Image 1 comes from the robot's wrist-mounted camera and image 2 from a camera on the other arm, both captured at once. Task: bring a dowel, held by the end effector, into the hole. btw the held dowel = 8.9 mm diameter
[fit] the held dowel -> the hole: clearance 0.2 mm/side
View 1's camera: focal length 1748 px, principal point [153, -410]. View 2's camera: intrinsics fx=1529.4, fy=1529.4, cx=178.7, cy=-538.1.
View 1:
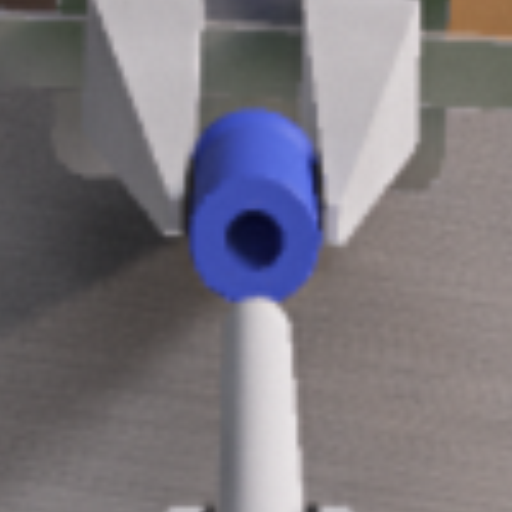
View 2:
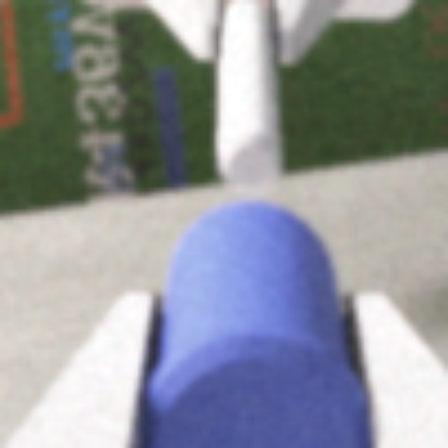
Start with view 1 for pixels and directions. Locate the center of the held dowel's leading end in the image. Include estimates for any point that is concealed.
[255, 328]
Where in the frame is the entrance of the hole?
[254, 240]
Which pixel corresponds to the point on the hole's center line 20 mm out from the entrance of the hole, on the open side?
[255, 284]
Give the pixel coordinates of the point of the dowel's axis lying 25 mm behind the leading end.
[257, 405]
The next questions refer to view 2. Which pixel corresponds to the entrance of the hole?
[252, 287]
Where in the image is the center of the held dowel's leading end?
[250, 166]
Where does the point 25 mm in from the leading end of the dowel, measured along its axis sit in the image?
[249, 106]
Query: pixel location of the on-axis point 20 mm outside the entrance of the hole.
[251, 217]
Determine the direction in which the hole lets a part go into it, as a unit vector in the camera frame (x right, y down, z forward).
[-0.04, -0.07, -1.00]
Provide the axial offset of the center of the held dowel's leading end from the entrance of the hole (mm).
37.6
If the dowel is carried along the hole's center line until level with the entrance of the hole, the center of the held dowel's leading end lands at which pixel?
[252, 287]
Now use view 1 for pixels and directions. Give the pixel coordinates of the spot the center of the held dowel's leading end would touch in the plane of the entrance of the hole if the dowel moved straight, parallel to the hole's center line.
[254, 240]
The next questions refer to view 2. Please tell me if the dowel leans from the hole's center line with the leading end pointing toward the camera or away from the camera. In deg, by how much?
0 deg
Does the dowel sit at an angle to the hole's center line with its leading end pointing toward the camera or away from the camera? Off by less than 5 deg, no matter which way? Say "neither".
neither
